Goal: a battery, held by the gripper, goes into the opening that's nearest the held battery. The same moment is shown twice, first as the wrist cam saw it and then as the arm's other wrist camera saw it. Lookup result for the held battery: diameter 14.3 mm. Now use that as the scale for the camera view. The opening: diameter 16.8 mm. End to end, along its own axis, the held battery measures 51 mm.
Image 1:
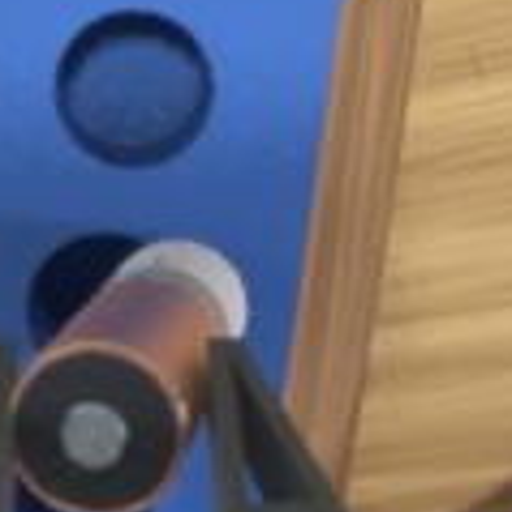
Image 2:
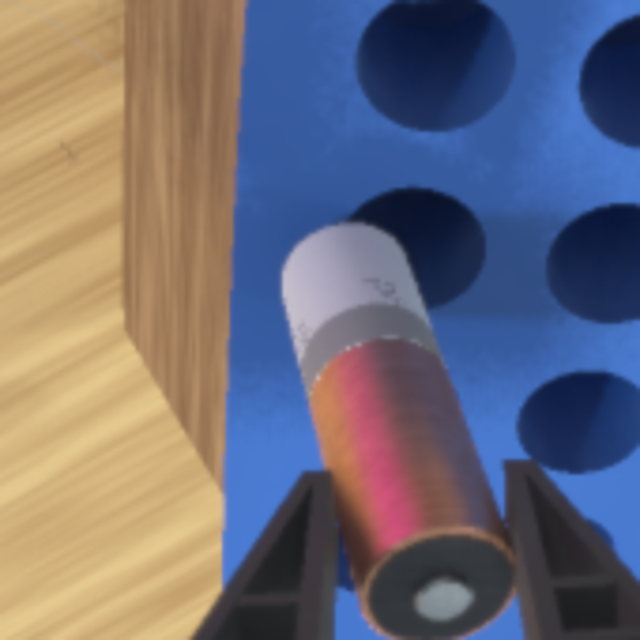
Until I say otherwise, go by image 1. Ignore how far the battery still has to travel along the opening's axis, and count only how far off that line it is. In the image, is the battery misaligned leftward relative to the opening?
No
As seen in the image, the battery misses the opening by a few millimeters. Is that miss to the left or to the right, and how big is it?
To the right, 7.7 mm
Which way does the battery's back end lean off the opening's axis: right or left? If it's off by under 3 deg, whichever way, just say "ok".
left
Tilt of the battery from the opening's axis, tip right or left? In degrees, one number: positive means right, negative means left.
10
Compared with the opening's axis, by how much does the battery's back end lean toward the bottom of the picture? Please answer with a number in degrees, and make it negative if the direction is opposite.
1
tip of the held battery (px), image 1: [178, 307]
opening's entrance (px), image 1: [104, 310]
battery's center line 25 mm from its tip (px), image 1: [143, 360]
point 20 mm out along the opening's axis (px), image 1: [104, 348]
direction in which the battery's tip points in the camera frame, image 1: [0.16, -0.17, 0.97]
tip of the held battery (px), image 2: [344, 277]
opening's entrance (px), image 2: [412, 250]
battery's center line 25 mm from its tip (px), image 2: [386, 414]
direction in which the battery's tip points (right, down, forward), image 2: [-0.25, -0.53, 0.81]
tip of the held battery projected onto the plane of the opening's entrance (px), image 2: [344, 260]
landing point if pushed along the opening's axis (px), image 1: [177, 301]
